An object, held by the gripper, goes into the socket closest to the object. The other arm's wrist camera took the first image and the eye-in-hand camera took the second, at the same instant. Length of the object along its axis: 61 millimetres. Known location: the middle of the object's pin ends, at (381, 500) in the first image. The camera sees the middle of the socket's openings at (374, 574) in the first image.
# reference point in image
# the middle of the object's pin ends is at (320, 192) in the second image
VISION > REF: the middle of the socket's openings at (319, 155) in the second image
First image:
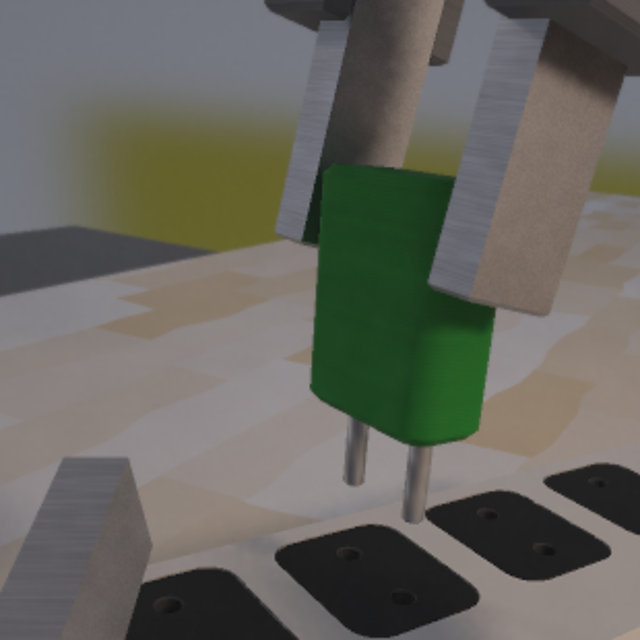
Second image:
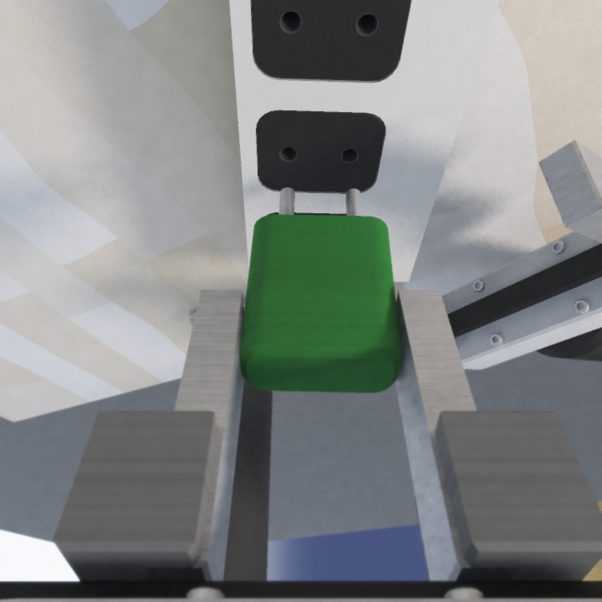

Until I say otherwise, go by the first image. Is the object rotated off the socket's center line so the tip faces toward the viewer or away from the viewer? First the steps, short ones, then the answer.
If it were straight, the object would be seen about 64° from end-on
It's seen about 66° from end-on
Its back end leans 66 - 64 = 2° away from the viewer, so its tip points toward the viewer
Answer: Toward
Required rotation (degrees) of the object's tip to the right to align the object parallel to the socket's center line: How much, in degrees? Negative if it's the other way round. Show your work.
Tip at (381, 500)
50 mm back along its center line: (408, 239)
If it were straight, that would be at (405, 240)
The difference has a component of 2.4 px to the right
At about 5.8 px/mm, that's 2.4 / 5.8 = 0.4 mm
Its back end leans asin(0.4 / 50) = 0° that way
Answer: 0
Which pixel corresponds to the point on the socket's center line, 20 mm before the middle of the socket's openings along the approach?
(383, 486)
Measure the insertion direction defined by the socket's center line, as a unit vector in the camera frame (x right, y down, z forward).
[-0.09, 0.91, 0.41]
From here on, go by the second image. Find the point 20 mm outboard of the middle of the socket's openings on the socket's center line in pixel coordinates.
(320, 200)
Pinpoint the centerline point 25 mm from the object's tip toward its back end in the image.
(320, 256)
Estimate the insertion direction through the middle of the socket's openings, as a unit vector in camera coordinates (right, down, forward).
[0.00, -0.81, 0.59]
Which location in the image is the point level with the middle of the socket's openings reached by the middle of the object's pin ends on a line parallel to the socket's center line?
(319, 155)
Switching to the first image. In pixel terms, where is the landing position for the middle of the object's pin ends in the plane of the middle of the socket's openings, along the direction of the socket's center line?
(374, 574)
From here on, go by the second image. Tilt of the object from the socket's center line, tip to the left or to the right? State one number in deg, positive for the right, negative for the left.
1
